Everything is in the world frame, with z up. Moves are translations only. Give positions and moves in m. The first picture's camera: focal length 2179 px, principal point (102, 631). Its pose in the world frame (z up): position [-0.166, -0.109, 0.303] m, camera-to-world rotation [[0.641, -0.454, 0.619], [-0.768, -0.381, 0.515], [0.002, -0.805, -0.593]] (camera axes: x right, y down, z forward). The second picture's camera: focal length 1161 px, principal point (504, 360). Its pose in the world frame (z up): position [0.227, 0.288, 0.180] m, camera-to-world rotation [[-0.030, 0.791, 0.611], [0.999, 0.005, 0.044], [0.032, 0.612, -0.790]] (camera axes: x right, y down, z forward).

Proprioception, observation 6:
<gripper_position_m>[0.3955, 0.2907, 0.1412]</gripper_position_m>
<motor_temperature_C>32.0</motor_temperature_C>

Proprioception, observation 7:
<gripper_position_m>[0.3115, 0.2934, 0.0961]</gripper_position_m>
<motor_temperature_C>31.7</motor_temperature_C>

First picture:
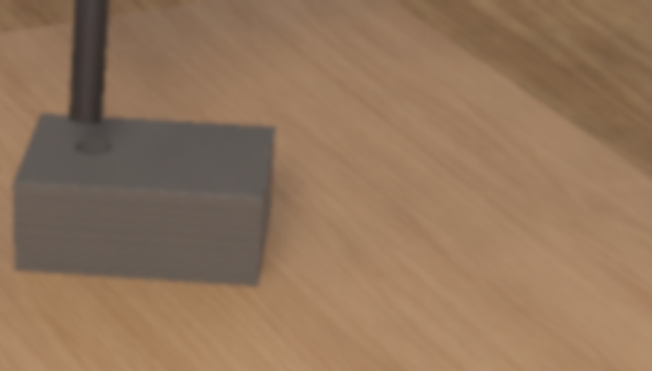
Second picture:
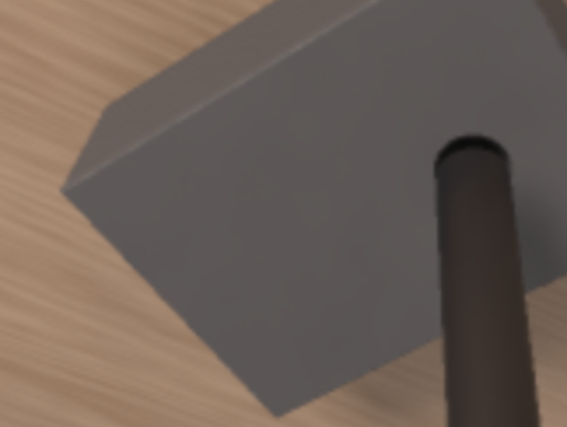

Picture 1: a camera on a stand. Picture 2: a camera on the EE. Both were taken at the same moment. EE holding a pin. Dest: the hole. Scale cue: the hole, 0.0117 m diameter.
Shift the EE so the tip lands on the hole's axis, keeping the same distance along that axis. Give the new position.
[0.3156, 0.2936, 0.0961]

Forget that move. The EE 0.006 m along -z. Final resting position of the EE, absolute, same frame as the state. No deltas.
[0.3115, 0.2934, 0.0901]

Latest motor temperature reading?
31.7 C
